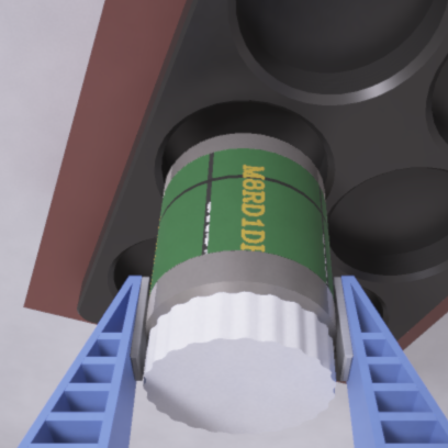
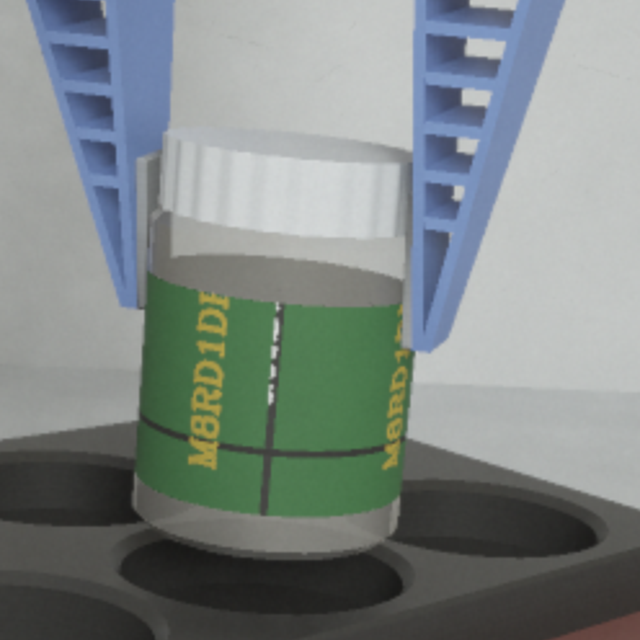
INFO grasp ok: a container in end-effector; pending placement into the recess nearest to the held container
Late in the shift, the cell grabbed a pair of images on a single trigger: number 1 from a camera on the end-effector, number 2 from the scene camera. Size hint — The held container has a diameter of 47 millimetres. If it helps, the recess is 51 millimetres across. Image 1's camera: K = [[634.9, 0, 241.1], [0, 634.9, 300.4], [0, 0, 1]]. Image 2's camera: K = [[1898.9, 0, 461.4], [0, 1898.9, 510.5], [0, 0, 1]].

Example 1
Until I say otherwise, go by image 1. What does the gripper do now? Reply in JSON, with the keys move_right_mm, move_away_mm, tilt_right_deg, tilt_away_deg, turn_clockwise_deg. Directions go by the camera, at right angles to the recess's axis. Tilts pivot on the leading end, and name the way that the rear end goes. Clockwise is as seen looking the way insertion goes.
{"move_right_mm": 0.0, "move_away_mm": 0.7, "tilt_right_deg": 1, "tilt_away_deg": 0, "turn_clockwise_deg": 0}
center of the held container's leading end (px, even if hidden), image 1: (244, 193)
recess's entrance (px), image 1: (244, 177)
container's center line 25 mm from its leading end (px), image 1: (242, 256)
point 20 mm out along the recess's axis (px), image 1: (244, 224)
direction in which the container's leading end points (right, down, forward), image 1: [0.02, -0.79, 0.61]
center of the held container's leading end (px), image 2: (265, 522)
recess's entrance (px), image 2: (263, 563)
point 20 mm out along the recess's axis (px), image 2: (271, 456)
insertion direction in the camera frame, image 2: [-0.09, 0.96, 0.27]
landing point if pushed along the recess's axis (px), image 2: (262, 564)
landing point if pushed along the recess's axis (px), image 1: (244, 175)
